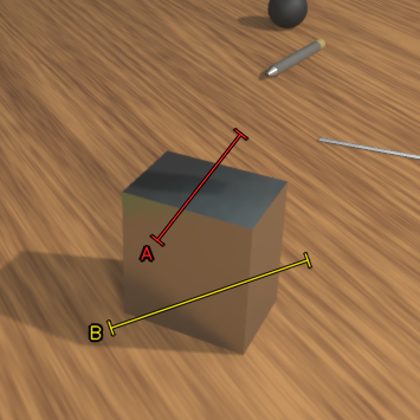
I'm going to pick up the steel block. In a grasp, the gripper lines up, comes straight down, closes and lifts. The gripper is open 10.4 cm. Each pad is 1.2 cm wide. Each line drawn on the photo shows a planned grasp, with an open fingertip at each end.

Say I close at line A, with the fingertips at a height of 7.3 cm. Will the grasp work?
No
